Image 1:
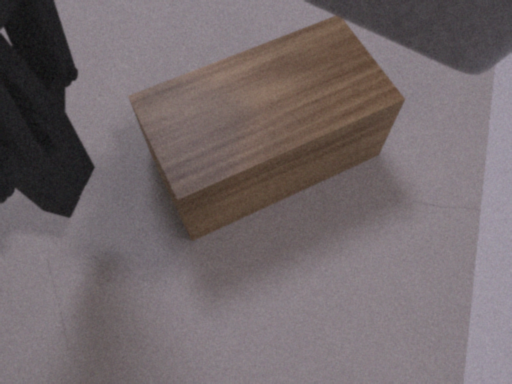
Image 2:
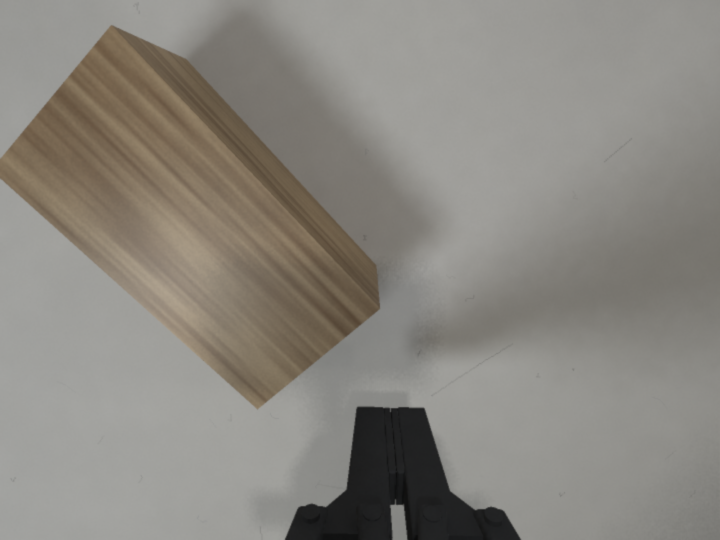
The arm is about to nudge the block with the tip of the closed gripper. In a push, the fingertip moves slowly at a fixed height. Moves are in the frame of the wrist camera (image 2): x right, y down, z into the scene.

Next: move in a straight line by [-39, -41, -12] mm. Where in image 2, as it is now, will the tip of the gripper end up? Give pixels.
[276, 310]

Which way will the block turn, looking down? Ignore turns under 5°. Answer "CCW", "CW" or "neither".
neither
